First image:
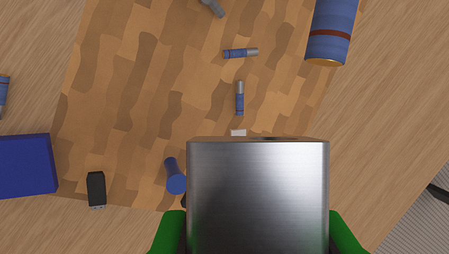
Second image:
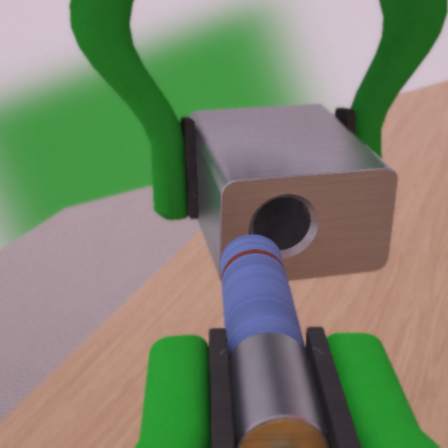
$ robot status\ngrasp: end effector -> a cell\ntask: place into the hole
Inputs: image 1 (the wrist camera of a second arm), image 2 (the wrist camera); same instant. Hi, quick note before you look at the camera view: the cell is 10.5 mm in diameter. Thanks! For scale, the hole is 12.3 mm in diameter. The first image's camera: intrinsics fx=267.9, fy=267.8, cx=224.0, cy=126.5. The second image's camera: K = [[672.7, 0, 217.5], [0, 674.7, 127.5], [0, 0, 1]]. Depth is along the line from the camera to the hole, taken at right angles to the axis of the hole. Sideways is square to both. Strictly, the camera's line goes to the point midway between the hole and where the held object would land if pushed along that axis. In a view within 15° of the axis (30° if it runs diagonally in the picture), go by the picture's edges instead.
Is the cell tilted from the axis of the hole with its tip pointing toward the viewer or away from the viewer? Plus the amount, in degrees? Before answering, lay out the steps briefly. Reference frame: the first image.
If it were straight, the cell would be seen about 101° from end-on
It's seen about 100° from end-on
Its tail end leans 101 - 100 = 1° toward the viewer, so its tip points away from the viewer
Answer: 1 deg away
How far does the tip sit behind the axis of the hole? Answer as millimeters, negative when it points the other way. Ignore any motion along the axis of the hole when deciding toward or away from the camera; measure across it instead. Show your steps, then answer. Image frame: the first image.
The first image: tip at (323, 63), hole at (272, 138)
The second image: tip at (251, 261), hole at (283, 227)
Let g be the gap along the axis, d the offset away from the first image's camera, and s the offset to the right in the first image
s ≈ 13.5 mm
In the first image it looks 20.3 mm out along the axis: 1.0 g + 0.07 d - 0.01 s = 20.3
In the second image it looks -7.7 mm across the axis (right is positive): -0.71 d - 0.71 s = -7.7
Solving: g = 20.6 mm, d = -2.7 mm
Answer: -2.7
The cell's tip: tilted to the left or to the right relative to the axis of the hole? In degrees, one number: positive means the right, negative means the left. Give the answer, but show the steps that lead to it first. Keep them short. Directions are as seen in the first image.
Tip at (323, 63)
10 mm back along its center line: (331, 24)
If it were straight, that would be at (323, 25)
The difference has a component of 7.8 px to the right
At about 4.04 px/mm, that's 7.8 / 4.04 = 1.9 mm
Its tail end leans asin(1.9 / 10) = 11° that way, so its tip points to the left
Answer: -11
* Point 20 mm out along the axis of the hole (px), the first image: (273, 69)
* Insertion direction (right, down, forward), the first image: [0.00, 1.00, 0.02]
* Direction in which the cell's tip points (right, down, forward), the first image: [-0.18, 0.98, 0.11]
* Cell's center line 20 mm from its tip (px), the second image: (262, 329)
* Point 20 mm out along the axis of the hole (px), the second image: (317, 282)
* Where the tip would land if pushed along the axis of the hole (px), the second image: (224, 205)
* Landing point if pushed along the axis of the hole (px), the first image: (322, 140)
